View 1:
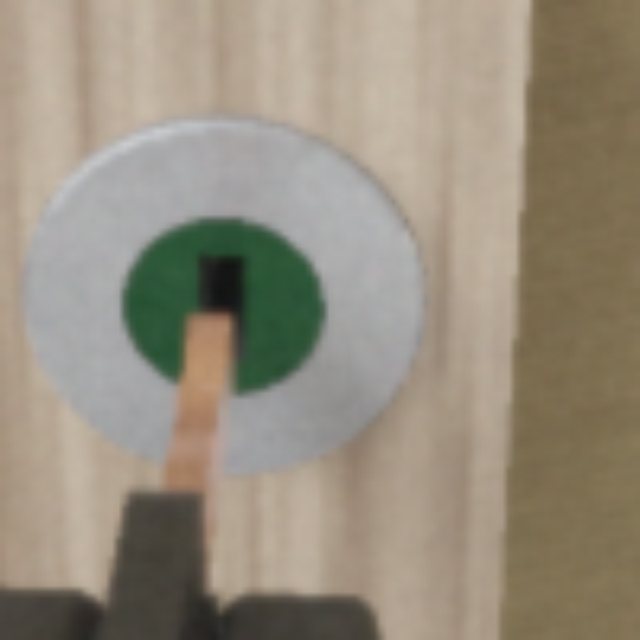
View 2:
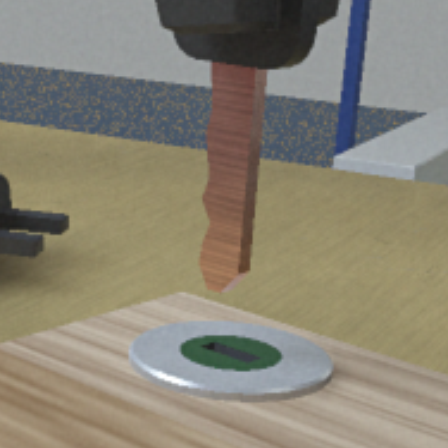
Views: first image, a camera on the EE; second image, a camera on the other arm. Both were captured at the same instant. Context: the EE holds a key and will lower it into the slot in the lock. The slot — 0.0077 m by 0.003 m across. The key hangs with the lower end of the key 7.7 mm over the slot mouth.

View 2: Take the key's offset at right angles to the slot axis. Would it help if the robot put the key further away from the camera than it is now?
No

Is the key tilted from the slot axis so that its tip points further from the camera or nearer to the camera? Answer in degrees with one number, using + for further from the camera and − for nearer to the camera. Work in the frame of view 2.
0

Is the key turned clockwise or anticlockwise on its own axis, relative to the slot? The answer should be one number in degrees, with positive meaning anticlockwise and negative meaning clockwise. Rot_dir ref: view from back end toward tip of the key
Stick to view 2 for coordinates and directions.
0

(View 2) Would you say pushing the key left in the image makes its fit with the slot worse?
Yes

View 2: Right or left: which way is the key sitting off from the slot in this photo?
left

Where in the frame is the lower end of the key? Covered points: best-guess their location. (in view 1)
(214, 332)

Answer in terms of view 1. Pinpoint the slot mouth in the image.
(223, 308)

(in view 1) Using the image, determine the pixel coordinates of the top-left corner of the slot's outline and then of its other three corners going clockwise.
(199, 253), (246, 254), (247, 361), (200, 360)

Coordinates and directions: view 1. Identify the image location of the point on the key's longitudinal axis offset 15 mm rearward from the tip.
(194, 471)

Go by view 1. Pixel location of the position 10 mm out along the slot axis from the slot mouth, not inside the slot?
(212, 390)

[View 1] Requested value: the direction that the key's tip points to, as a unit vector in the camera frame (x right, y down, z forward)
[0.03, -0.41, 0.91]

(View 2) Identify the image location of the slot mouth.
(230, 352)

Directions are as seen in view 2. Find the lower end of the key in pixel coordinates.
(219, 289)

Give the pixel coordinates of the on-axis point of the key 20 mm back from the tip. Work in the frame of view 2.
(232, 130)

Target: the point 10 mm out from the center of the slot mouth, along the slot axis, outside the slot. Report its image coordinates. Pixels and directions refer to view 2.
(237, 276)

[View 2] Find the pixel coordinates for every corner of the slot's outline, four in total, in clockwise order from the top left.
(199, 346), (214, 341), (262, 358), (247, 363)

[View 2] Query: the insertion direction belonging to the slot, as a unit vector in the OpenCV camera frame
[-0.04, 0.94, 0.34]

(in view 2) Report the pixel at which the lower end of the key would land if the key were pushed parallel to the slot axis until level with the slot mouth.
(214, 346)

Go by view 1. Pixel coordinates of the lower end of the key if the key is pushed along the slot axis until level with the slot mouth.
(223, 272)

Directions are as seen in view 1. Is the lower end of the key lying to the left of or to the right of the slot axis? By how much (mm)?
0.3 mm left

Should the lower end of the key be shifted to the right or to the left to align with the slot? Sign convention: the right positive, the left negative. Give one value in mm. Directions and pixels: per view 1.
0.3
